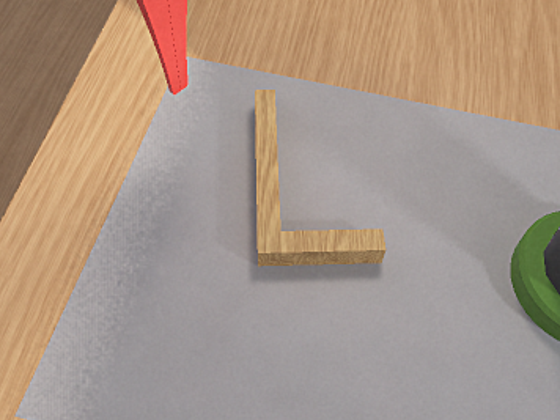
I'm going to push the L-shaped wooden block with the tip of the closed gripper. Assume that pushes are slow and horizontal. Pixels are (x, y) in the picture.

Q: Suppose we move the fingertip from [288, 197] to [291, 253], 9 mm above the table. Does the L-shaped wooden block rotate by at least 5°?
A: No
